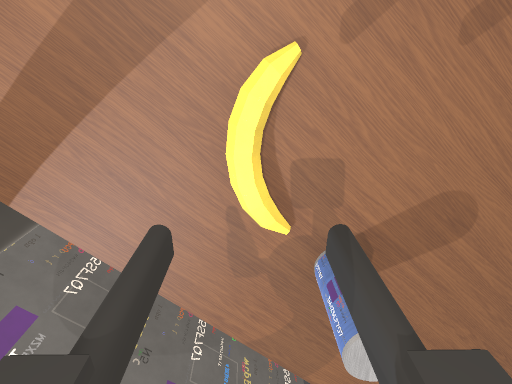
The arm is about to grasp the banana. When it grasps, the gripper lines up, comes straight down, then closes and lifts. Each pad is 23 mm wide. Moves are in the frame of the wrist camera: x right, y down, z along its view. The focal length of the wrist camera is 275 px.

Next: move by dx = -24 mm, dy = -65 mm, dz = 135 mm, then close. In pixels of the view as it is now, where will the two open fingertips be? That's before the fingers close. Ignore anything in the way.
(190, 154) and (269, 154)

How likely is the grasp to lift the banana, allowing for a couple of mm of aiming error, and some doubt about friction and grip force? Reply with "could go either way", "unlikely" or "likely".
likely
